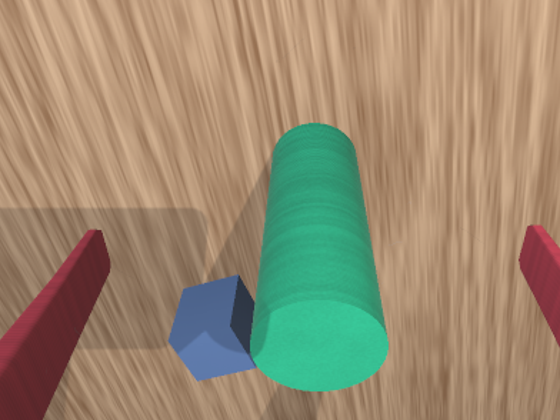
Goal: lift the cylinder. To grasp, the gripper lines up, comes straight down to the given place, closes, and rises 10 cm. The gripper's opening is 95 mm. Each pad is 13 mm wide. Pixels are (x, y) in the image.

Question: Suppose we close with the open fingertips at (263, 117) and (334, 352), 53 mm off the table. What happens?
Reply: It's held firmly, and lifts cleanly.
